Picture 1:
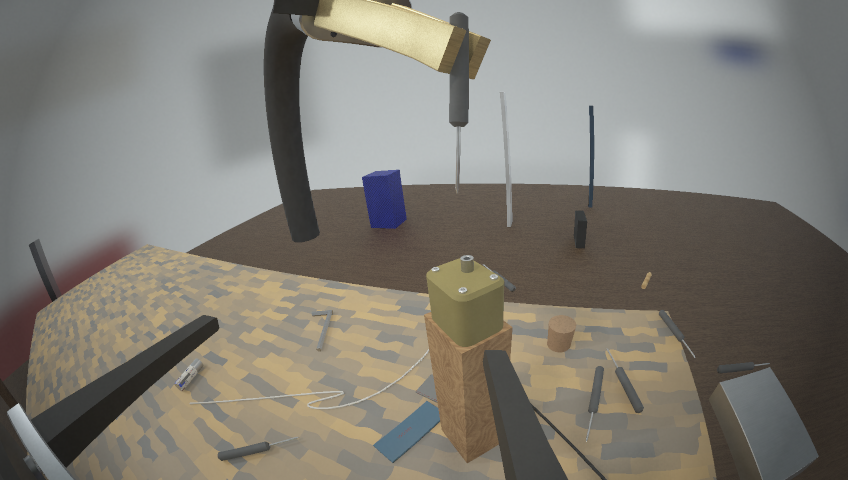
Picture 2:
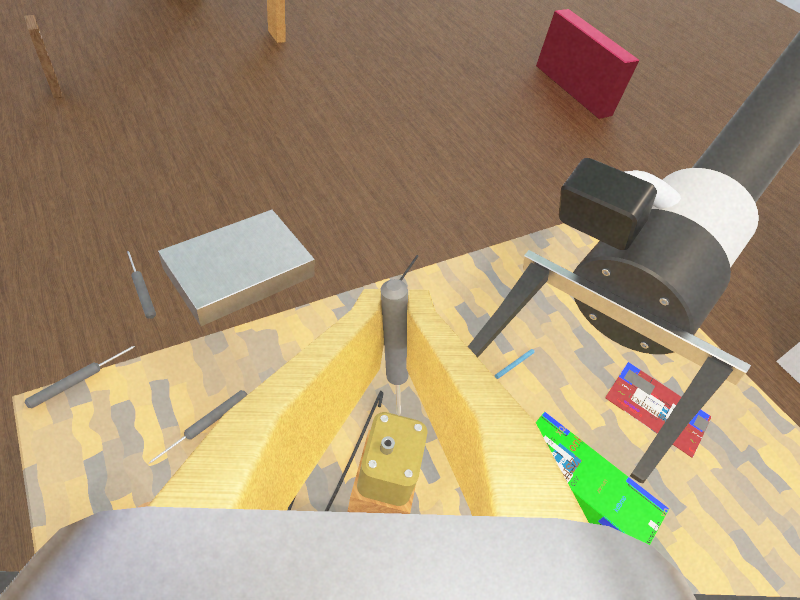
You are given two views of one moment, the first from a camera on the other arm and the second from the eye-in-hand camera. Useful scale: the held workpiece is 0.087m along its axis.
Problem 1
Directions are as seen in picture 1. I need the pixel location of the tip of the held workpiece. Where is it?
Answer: (457,193)
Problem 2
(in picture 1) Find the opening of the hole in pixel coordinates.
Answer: (466,258)
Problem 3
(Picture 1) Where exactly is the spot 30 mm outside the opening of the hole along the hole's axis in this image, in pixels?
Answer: (462,200)
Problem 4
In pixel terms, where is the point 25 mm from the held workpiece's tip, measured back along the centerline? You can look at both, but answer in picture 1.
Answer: (458,140)
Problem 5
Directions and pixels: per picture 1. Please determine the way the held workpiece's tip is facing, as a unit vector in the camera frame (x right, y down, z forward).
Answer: [-0.01, 0.95, 0.31]
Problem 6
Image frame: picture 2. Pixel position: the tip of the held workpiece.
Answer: (398,415)
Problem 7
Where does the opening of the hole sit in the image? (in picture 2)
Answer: (388,442)
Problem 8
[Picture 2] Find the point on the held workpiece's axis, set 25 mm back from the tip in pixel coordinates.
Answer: (397,386)
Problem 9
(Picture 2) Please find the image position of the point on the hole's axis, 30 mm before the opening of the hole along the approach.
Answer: (396,413)
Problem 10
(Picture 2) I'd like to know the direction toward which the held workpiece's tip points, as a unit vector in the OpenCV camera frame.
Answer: [0.02, 0.64, 0.76]
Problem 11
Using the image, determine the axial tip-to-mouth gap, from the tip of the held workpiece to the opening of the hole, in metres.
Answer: 0.033
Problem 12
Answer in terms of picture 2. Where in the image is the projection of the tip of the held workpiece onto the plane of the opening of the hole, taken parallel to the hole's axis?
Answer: (389,447)
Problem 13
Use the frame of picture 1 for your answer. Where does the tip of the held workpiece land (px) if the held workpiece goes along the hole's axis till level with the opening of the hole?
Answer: (462,257)
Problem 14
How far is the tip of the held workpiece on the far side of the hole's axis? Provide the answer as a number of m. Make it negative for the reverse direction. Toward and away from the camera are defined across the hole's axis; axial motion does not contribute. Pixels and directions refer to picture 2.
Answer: -0.002
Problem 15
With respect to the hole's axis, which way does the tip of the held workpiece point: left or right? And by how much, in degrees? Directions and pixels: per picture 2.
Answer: 9° right
